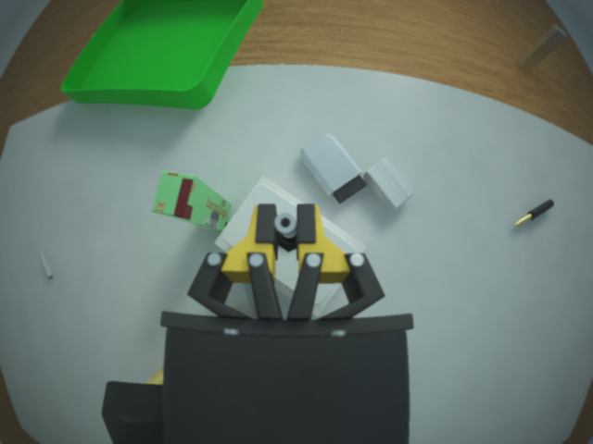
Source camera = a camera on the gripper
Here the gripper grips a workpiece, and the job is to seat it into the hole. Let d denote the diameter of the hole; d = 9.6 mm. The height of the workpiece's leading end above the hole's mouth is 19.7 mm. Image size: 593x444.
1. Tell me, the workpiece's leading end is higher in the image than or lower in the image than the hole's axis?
higher
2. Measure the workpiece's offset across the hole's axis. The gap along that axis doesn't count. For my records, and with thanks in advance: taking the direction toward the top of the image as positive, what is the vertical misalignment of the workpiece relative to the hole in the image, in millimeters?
+1.2 mm
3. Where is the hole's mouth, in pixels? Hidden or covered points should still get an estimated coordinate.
(289, 235)
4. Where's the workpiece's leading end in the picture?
(288, 229)
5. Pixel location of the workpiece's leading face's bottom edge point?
(288, 237)
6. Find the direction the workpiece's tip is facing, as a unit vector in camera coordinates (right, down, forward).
[0.01, 0.11, 0.99]
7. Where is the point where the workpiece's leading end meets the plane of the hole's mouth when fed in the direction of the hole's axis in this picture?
(290, 233)
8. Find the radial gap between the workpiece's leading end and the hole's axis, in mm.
1.2 mm
